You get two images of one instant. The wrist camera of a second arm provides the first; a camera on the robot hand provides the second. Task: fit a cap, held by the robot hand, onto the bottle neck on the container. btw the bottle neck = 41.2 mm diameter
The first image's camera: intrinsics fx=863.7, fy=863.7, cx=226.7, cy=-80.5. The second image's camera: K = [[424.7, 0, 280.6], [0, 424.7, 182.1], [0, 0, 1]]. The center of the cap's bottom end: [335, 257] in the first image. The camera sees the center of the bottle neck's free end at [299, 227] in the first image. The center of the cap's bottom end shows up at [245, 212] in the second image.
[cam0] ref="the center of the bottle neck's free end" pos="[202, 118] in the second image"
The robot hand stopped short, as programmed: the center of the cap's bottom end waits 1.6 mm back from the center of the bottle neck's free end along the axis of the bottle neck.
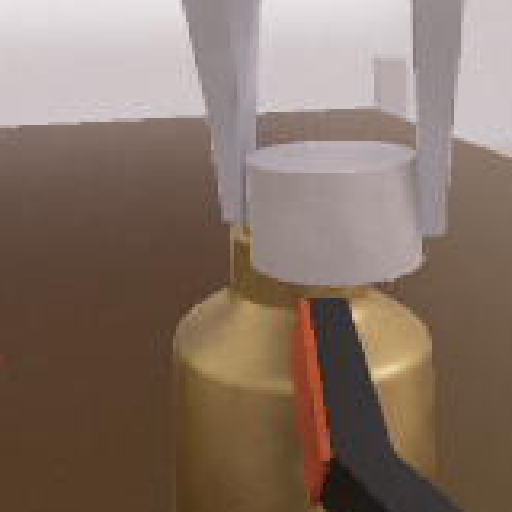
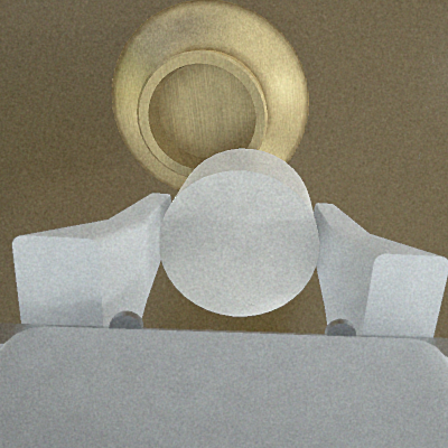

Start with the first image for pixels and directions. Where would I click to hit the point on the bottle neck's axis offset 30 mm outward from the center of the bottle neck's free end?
[297, 125]
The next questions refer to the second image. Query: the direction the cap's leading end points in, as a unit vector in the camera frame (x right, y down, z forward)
[-0.02, -0.30, 0.95]
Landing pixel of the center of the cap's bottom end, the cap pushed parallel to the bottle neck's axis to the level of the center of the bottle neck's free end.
[245, 211]
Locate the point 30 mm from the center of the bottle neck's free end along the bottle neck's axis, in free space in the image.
[188, 138]
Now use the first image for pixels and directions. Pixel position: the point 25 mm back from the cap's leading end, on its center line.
[330, 159]
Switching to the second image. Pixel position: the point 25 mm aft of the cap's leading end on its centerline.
[239, 245]
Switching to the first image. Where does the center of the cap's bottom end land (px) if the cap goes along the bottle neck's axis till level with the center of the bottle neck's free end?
[336, 263]
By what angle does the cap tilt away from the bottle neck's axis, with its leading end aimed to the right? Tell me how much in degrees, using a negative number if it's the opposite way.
2
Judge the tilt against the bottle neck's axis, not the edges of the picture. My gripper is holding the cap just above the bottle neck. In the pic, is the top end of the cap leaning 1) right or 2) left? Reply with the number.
2
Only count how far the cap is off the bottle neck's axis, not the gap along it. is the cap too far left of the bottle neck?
no
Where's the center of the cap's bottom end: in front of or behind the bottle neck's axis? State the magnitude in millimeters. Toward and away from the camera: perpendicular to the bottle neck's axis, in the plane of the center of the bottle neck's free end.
In front, 32.6 mm
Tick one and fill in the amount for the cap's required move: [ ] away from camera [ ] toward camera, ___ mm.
Away from camera, 32.6 mm
